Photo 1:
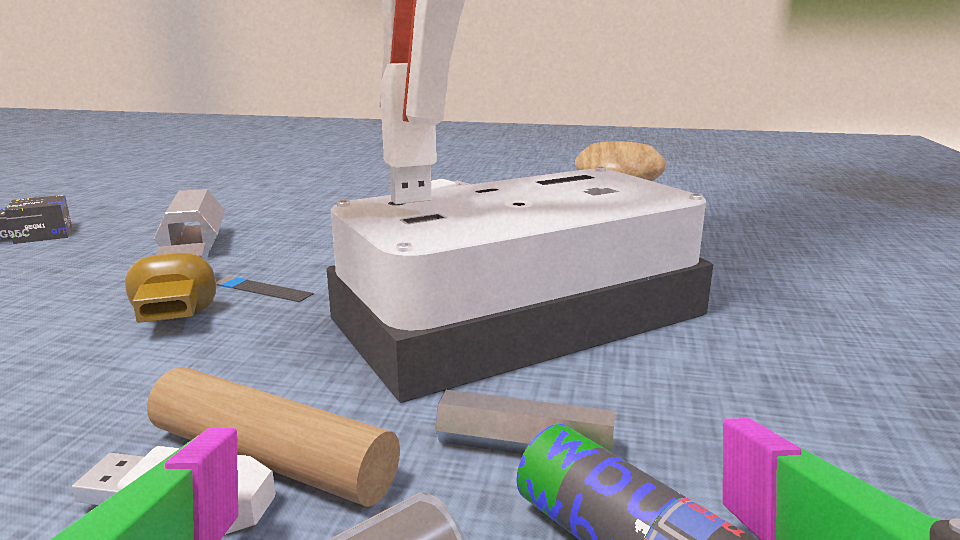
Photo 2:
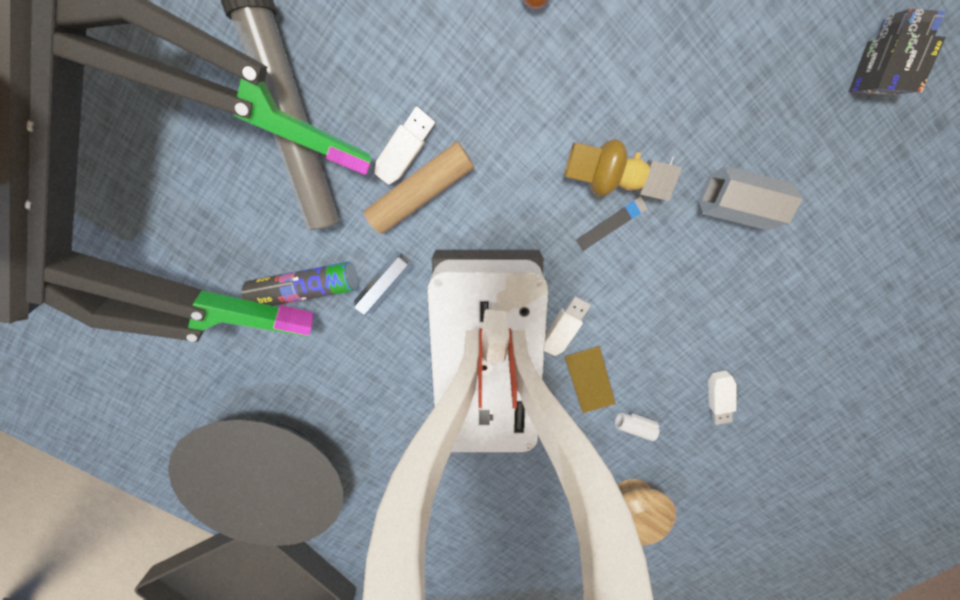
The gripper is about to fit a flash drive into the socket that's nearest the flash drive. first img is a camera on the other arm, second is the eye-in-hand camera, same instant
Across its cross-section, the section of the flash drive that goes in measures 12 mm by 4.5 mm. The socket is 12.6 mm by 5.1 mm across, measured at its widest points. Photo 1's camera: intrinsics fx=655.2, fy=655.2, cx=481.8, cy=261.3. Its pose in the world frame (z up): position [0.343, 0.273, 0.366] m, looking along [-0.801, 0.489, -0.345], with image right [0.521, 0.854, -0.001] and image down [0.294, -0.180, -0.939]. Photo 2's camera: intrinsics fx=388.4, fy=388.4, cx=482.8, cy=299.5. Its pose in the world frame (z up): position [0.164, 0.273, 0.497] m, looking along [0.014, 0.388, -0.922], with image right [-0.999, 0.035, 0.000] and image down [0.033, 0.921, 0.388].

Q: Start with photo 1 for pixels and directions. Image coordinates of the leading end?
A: x=411, y=200
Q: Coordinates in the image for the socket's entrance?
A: x=423, y=218
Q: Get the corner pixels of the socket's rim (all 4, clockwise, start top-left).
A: x=401, y=219, x=438, y=214, x=445, y=217, x=408, y=223
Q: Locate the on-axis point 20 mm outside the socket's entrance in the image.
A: x=421, y=154
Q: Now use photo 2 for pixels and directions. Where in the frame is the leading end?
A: x=493, y=312
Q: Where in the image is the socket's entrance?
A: x=484, y=311
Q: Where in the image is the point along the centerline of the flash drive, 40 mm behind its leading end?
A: x=496, y=352
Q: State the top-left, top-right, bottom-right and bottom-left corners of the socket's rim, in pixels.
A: x=479, y=301, x=489, y=301, x=488, y=322, x=479, y=322
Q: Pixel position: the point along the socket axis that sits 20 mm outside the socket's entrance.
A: x=484, y=329
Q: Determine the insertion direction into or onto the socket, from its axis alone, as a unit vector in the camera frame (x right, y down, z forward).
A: [0.00, -0.39, 0.92]
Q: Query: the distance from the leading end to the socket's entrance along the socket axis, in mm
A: 5 mm
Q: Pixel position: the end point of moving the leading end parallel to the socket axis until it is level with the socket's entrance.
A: x=493, y=309
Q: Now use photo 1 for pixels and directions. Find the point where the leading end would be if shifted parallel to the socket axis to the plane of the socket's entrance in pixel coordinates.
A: x=412, y=215
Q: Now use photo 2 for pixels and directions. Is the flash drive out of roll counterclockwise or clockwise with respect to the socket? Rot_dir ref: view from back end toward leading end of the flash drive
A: Clockwise
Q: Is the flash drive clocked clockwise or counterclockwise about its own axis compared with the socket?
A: Clockwise
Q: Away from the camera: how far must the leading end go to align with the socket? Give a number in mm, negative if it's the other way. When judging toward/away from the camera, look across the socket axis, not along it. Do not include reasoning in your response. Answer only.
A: 2
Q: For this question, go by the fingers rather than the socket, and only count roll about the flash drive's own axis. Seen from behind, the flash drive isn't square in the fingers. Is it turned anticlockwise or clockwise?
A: clockwise
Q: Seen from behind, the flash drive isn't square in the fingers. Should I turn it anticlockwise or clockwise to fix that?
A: anticlockwise
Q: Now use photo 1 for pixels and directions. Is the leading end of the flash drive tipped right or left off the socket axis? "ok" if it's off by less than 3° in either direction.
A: ok
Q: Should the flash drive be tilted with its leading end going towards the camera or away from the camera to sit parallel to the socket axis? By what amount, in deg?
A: 0°
